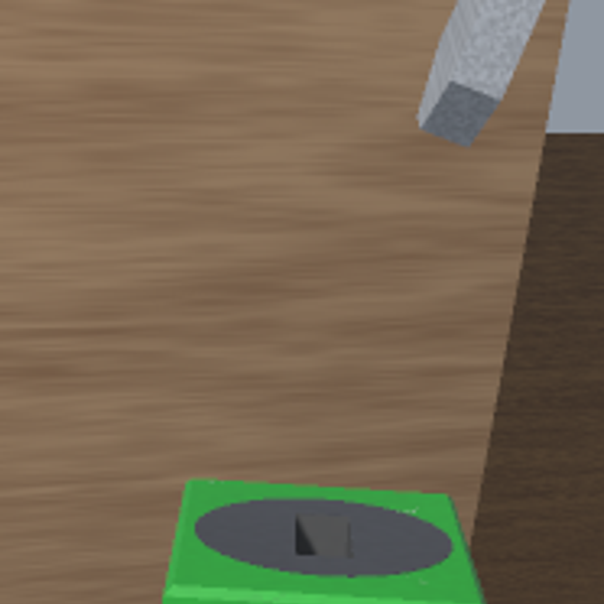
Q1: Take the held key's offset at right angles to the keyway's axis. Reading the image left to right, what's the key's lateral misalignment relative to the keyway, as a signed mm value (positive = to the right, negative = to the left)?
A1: +4 mm

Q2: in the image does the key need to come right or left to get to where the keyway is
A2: left

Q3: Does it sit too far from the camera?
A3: Yes.

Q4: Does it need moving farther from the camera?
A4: No.

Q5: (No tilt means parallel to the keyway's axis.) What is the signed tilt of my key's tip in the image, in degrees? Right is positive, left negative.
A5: -17.5°

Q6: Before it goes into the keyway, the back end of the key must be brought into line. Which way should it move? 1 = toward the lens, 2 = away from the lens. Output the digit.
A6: 2

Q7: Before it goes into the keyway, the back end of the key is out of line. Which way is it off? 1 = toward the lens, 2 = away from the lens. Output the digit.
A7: 1

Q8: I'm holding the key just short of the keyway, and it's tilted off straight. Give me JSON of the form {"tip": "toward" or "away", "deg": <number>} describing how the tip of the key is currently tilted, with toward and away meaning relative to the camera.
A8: {"tip": "away", "deg": 11.4}
